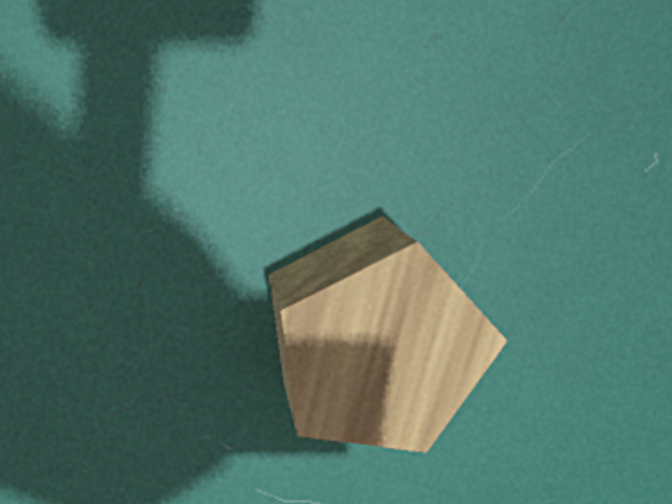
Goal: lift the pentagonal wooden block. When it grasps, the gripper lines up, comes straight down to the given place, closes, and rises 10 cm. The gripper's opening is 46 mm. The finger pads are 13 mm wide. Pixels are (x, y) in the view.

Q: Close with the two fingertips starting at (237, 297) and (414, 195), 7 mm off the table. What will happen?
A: It's held firmly, and lifts cleanly.
